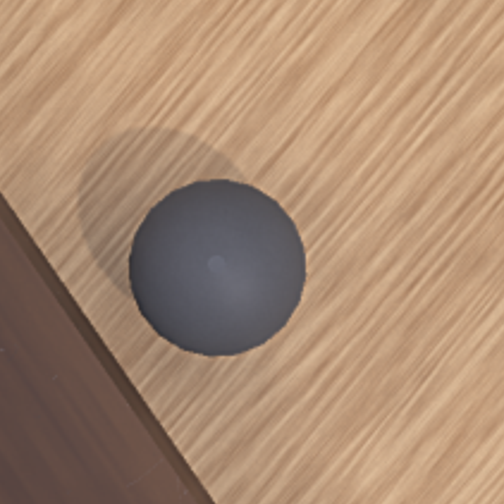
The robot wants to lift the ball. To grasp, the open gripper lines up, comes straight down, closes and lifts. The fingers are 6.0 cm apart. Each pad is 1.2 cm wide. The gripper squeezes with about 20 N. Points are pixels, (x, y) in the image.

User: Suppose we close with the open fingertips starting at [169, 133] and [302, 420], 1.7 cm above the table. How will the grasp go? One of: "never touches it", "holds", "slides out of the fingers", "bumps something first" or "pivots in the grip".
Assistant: holds
